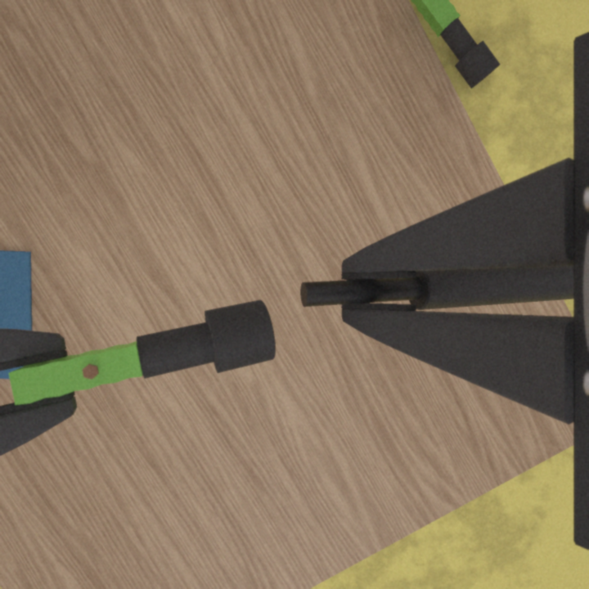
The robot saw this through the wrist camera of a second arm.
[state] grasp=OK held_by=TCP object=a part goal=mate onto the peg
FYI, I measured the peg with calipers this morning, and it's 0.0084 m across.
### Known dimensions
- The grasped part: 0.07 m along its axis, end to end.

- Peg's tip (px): x=303, y=294
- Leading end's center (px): x=266, y=329
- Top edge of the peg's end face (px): x=302, y=282
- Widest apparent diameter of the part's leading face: 61 px
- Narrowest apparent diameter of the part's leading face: 13 px
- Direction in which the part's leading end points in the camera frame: [0.94, -0.18, 0.29]
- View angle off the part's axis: 78°
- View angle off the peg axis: 74°
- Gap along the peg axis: 13.5 mm
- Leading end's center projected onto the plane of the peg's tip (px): x=306, y=326

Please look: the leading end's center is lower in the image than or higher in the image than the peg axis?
Lower

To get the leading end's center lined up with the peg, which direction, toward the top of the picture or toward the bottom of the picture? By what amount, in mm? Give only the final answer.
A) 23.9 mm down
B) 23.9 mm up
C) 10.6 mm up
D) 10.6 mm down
C

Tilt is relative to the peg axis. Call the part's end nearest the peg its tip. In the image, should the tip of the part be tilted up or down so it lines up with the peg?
down

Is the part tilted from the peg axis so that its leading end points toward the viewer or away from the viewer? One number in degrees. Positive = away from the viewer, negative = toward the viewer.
+2

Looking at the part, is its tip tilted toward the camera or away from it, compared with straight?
away
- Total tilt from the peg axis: 8°
